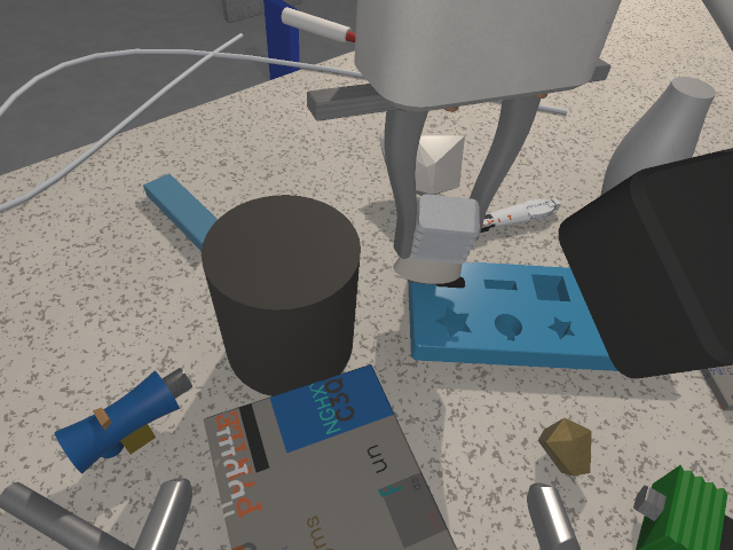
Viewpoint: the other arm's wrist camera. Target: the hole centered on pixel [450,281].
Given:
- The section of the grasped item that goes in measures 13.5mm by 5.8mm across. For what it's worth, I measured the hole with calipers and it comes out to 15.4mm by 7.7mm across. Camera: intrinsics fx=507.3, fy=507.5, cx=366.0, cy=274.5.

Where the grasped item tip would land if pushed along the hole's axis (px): [423, 280]
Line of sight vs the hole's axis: 42°
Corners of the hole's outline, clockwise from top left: [434, 275], [464, 276], [465, 288], [435, 286]
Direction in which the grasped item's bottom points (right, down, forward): [-0.07, 0.45, 0.89]
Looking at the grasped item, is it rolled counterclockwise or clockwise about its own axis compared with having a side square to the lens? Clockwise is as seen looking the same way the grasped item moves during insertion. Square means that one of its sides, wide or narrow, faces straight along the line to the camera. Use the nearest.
Counterclockwise
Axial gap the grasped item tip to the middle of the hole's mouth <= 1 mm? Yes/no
Yes
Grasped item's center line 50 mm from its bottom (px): [443, 227]
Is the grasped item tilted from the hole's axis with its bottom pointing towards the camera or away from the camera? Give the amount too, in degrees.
Away, 13°
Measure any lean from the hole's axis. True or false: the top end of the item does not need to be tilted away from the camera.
False
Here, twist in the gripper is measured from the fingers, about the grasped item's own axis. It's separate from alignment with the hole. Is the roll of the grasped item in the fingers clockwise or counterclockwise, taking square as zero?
Clockwise
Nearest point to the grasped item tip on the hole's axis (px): [450, 280]
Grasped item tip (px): [423, 279]
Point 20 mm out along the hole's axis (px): [457, 255]
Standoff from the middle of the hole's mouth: 0.9 mm
